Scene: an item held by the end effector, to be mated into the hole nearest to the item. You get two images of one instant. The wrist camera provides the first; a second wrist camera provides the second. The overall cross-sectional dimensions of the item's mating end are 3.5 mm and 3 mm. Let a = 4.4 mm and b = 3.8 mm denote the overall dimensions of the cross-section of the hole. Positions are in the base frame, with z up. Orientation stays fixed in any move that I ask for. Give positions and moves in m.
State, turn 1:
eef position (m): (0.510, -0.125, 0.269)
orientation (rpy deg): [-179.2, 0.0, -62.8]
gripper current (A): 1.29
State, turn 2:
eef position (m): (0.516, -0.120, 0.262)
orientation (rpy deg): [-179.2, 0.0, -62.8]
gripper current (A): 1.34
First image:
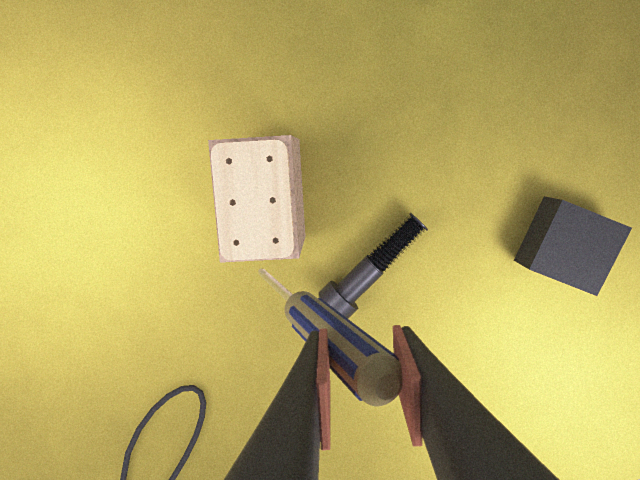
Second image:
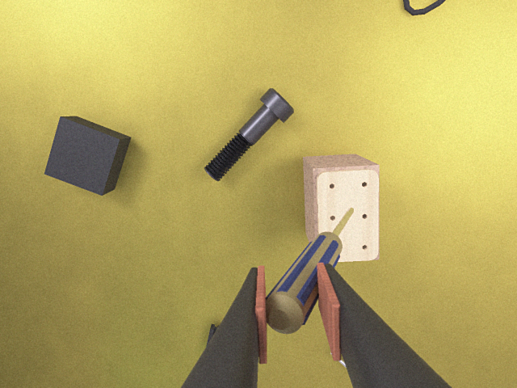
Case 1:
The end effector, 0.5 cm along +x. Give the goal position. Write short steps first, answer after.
Now at (0.516, -0.120, 0.262)
Move by (0.005, 0.000, 0.000)
x: 0.516 + 0.005 = 0.521
y: -0.120 + 0.000 = -0.120
z: 0.262 + 0.000 = 0.262
So: (0.521, -0.120, 0.262)
